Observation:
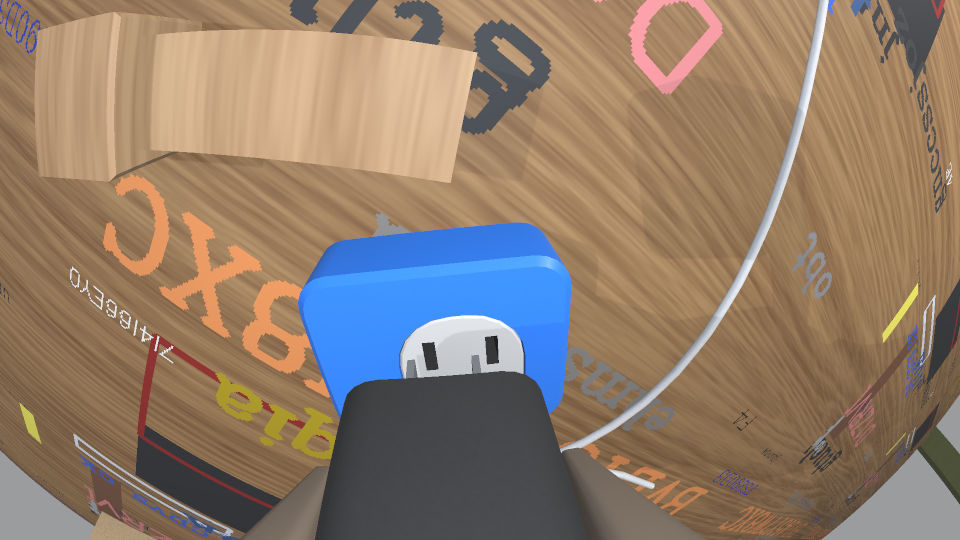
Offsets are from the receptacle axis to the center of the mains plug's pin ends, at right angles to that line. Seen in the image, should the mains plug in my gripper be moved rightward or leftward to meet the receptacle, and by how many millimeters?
Rightward, 4 mm

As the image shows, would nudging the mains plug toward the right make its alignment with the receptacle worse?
No

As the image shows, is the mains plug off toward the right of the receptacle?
No

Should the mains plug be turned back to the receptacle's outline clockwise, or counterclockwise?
counterclockwise

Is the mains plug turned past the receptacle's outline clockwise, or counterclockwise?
clockwise

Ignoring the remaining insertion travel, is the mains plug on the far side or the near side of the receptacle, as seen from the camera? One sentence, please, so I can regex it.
It is on the far side.
